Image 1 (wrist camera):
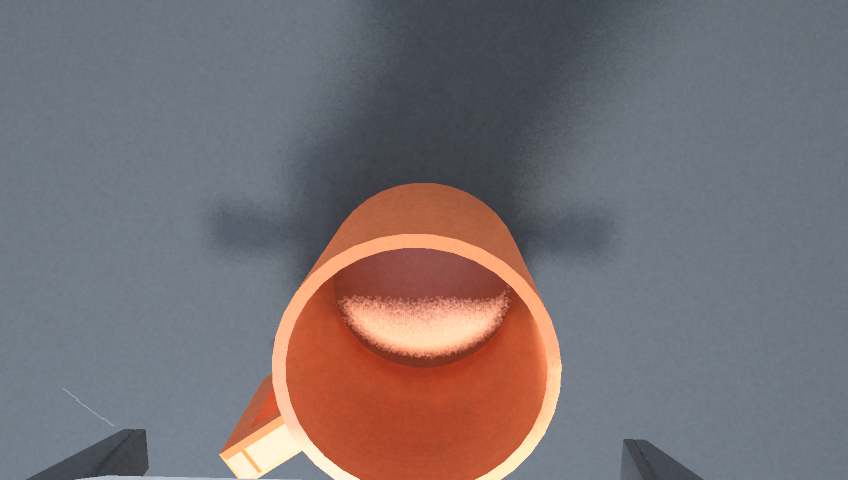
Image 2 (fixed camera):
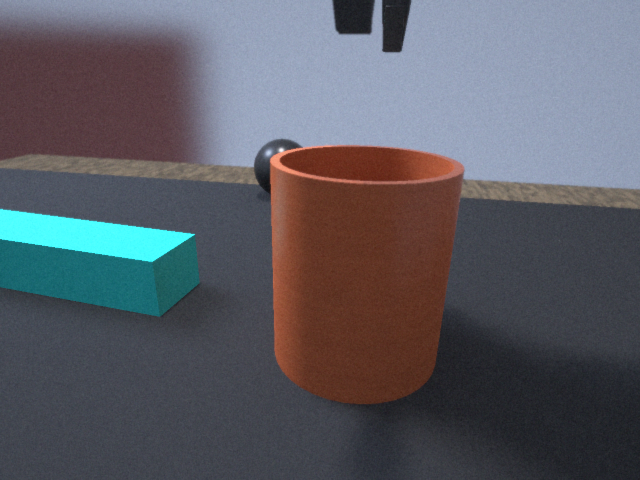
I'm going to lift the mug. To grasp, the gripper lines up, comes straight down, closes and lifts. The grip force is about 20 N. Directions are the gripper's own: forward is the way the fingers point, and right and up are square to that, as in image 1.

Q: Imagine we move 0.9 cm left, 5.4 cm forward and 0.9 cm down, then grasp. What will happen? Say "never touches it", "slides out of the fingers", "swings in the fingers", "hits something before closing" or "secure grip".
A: hits something before closing

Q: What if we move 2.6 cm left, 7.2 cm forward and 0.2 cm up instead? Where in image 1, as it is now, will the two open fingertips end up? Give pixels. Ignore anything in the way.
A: (159, 316) and (472, 322)

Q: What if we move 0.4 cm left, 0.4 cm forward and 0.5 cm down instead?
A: (138, 458) and (593, 468)

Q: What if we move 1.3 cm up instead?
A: (143, 388) and (625, 397)

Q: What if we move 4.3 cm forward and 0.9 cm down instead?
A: (218, 395) and (576, 402)
